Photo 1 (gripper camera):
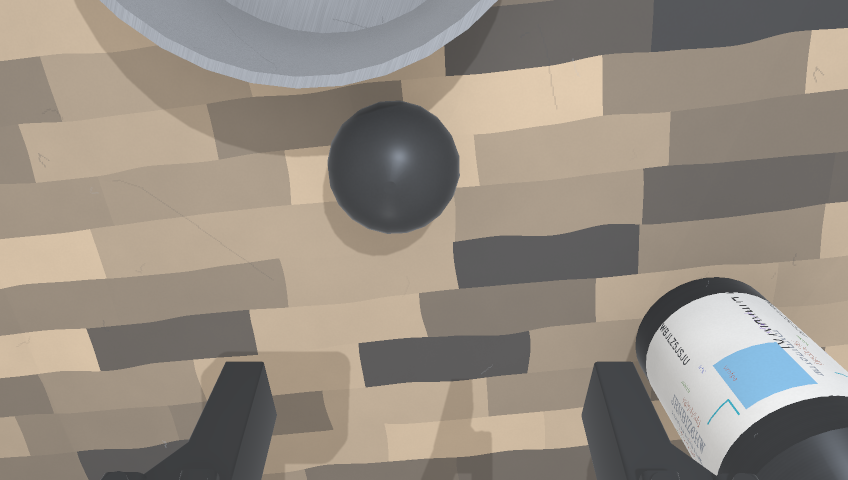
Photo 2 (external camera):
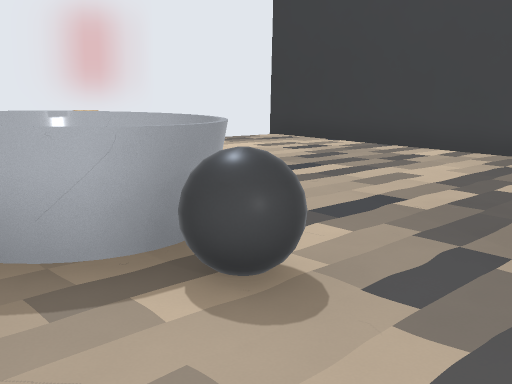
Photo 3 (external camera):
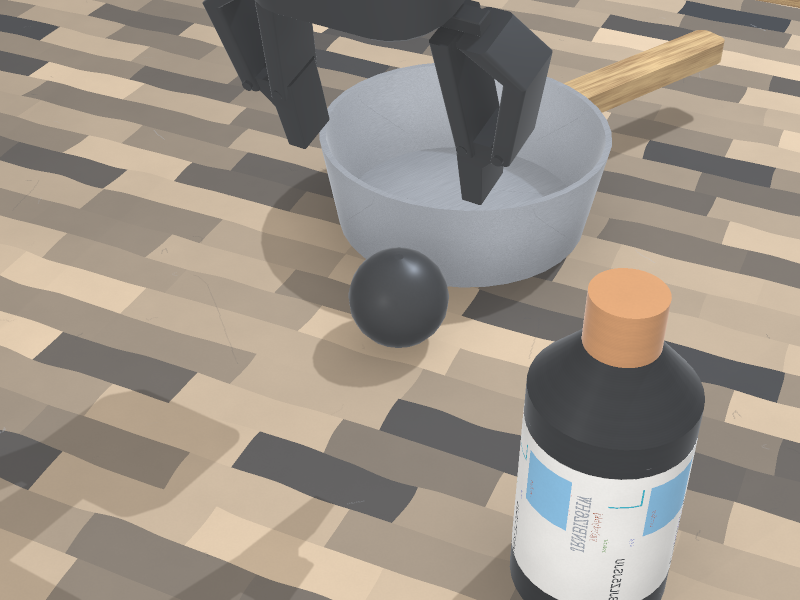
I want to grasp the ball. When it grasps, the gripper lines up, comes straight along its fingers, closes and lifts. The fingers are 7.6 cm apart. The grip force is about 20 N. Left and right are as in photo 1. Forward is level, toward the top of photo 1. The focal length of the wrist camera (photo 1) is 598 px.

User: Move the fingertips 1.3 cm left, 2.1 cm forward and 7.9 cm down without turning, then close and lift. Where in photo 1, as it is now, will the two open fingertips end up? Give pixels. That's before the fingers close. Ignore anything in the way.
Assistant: (281, 202) and (499, 202)

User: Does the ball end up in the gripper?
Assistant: No.

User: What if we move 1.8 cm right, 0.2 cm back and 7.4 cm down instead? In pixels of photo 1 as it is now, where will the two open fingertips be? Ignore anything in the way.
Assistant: (372, 268) and (585, 268)

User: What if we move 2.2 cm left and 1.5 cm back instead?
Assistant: (190, 440) and (494, 441)

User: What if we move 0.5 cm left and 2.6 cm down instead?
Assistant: (276, 333) and (547, 333)
